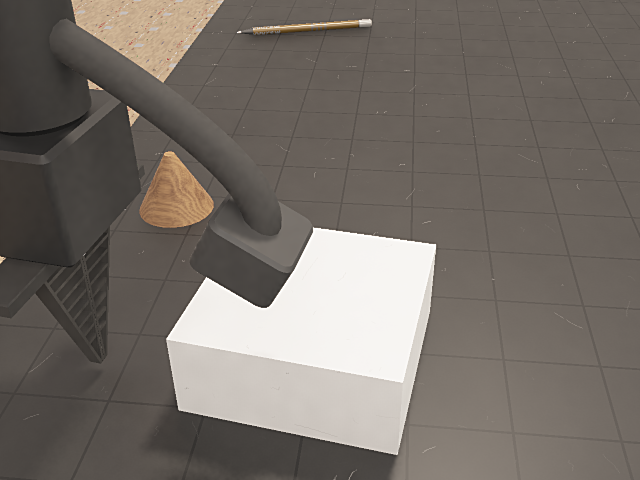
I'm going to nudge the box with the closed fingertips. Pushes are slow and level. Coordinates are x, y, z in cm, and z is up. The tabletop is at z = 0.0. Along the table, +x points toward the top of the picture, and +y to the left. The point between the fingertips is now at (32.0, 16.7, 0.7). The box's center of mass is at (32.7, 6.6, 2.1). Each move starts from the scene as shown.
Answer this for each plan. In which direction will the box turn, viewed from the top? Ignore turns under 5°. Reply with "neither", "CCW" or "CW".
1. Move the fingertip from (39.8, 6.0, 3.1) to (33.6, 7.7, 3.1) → CCW
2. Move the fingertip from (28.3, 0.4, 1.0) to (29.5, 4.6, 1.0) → CW
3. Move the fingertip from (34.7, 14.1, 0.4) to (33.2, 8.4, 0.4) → neither
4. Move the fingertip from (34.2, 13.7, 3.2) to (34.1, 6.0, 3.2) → CW
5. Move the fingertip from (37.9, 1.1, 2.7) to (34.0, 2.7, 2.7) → CW
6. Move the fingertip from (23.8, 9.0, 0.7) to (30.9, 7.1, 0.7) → neither
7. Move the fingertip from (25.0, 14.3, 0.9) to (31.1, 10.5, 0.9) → CW
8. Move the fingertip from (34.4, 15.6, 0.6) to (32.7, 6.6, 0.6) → neither
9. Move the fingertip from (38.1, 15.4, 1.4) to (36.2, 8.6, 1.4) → CW
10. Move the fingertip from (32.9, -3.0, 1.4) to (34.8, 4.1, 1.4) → CCW
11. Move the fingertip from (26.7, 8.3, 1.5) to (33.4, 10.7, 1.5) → CW
